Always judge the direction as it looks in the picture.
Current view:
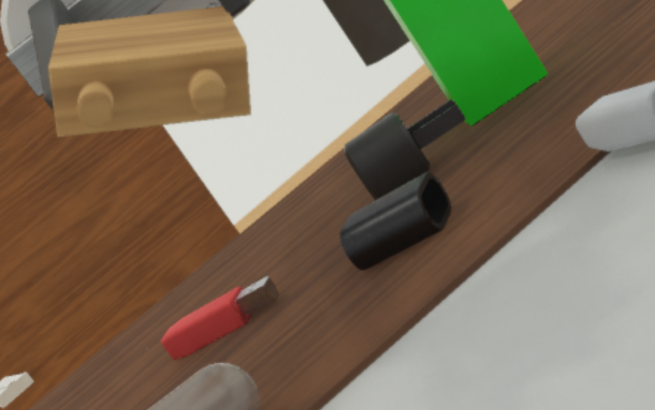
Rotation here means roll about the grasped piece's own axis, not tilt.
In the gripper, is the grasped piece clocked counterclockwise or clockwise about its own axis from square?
Clockwise
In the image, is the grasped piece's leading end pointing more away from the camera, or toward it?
Toward
